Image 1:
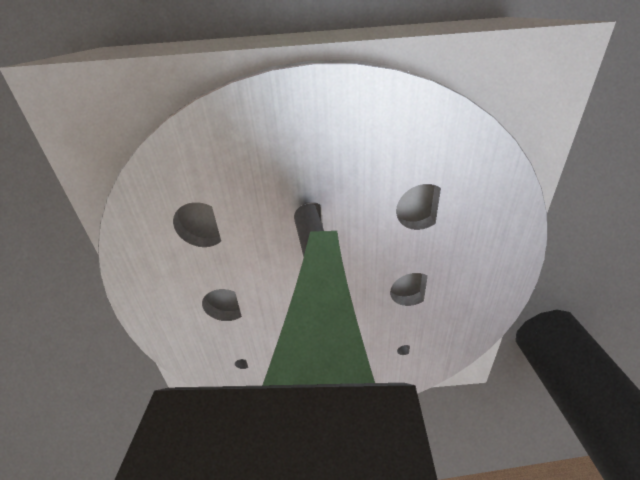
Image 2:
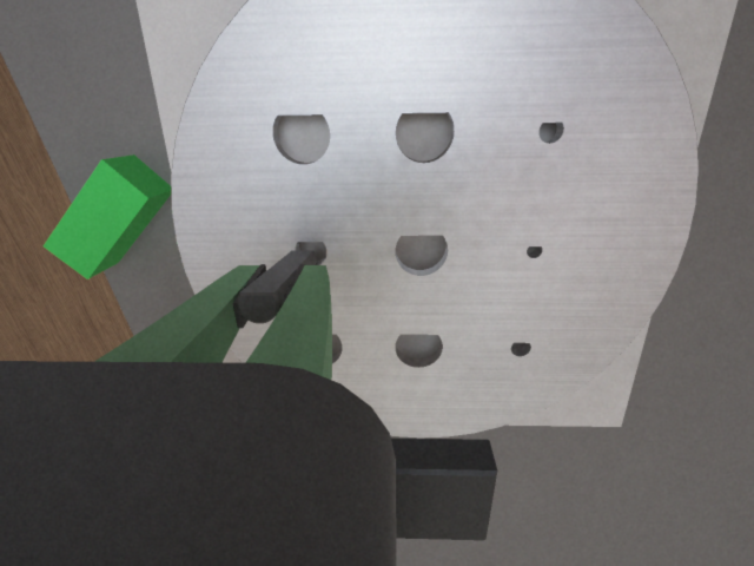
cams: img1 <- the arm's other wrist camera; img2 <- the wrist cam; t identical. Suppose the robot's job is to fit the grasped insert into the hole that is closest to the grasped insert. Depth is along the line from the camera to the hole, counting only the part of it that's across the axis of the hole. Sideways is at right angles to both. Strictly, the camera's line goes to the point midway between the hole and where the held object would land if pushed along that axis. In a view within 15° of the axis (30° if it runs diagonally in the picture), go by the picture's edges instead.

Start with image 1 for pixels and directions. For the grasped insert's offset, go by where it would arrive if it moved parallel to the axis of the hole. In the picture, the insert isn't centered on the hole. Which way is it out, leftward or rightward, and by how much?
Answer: Leftward, 1.5 mm
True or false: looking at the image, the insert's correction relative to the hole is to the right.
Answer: True
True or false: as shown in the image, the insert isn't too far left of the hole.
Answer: False
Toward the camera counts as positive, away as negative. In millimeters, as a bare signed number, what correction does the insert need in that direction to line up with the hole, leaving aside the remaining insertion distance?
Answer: -2.4
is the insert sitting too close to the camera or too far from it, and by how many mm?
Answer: too close to the camera, 2.4 mm
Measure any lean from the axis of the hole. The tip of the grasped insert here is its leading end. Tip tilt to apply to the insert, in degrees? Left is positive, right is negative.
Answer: -8°
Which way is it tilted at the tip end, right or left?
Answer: left
